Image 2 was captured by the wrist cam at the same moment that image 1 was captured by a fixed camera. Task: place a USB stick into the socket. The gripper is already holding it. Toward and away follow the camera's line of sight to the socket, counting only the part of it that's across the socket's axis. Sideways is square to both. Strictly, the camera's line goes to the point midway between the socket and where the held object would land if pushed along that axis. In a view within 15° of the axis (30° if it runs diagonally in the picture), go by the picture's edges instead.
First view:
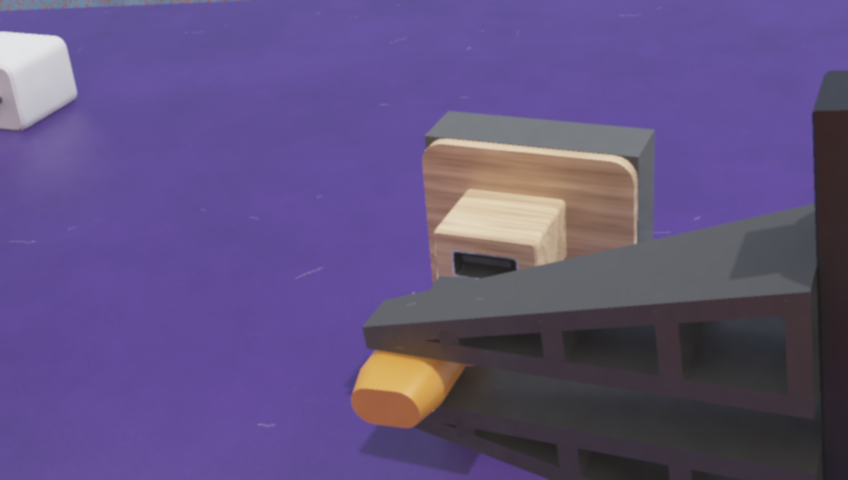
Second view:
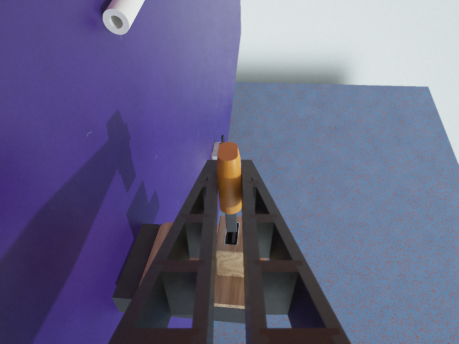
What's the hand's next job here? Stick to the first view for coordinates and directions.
Twist the USB stick 6° clockwise, as seen from its rear end. Then guide it straight in.
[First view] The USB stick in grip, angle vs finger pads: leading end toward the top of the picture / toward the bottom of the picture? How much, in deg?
2° up
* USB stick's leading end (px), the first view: [470, 287]
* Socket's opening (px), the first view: [485, 267]
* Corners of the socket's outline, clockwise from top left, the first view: [453, 251], [516, 259], [517, 283], [454, 274]
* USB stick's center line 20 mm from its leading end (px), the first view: [427, 348]
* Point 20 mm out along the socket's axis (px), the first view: [445, 322]
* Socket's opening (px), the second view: [232, 233]
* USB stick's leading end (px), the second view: [231, 221]
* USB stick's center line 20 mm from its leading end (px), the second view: [229, 187]
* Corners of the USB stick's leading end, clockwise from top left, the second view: [226, 212], [236, 211], [237, 232], [226, 232]
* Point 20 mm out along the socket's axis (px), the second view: [231, 201]
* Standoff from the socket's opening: 7 mm
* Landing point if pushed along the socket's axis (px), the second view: [231, 232]
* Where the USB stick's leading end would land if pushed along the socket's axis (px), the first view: [484, 267]
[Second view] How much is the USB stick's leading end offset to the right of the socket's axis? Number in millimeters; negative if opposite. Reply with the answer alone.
0
